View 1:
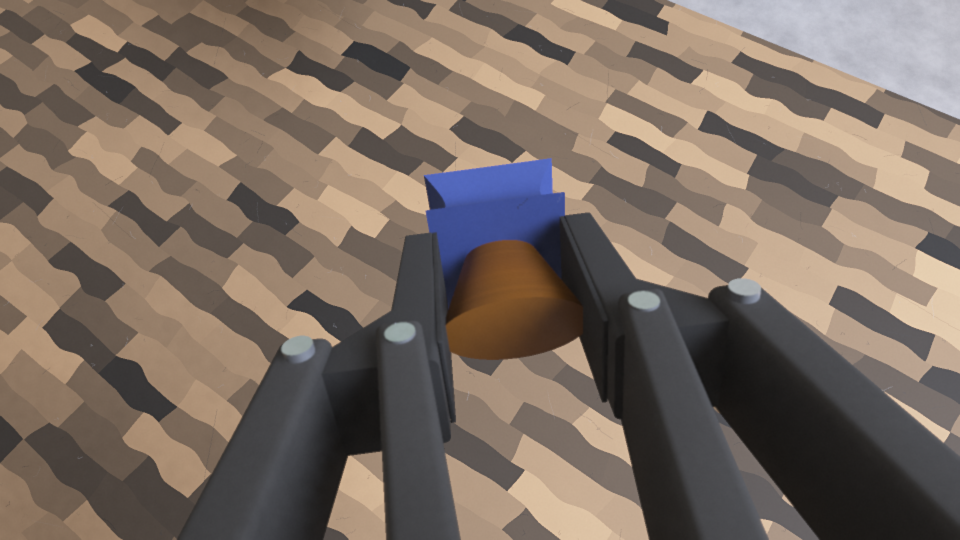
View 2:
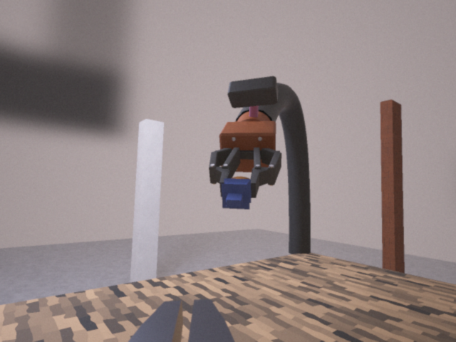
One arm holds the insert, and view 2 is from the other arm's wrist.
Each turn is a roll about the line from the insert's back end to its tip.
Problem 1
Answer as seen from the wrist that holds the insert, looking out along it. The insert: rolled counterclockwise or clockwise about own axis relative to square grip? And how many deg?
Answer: 0°
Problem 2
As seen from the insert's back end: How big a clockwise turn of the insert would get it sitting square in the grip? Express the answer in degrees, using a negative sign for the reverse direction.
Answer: 0
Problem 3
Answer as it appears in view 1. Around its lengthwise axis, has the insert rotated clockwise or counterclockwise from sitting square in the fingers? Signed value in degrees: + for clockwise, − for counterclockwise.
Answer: 0
